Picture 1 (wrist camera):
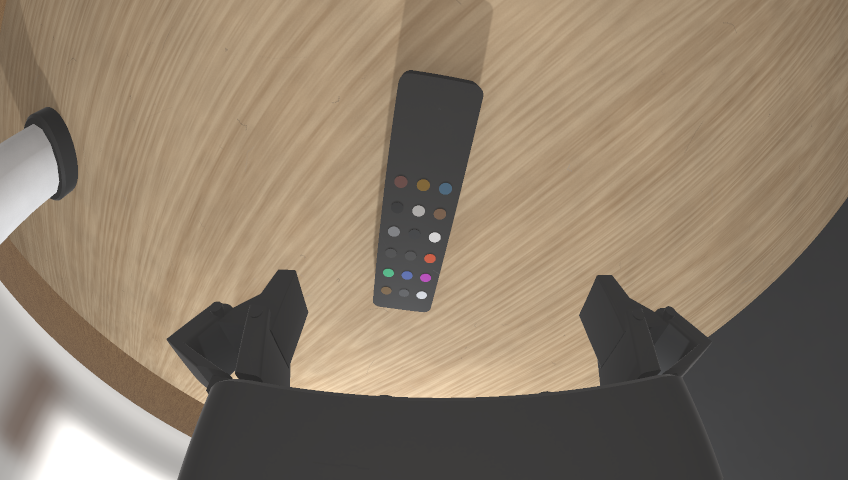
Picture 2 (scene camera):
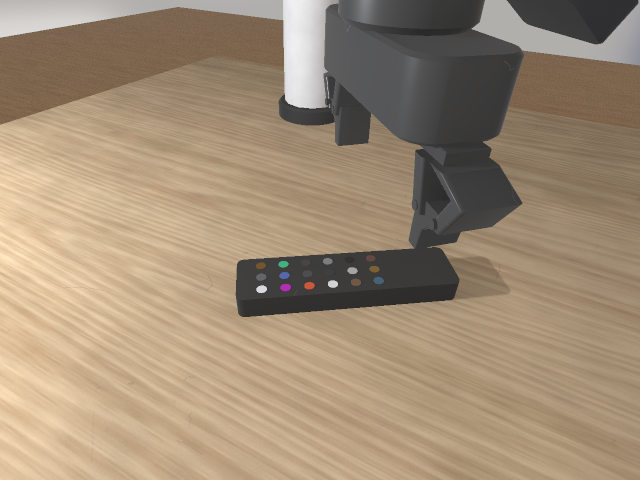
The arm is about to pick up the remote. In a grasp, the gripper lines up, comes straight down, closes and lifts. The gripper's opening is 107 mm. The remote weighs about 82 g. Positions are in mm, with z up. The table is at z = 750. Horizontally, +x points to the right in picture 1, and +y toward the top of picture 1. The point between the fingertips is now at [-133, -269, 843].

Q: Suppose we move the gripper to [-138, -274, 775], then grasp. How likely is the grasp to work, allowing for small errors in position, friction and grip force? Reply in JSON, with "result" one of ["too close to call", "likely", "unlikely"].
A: {"result": "unlikely"}

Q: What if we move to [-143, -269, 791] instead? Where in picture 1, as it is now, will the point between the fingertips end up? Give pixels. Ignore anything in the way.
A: [421, 220]

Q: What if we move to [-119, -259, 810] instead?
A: [479, 222]
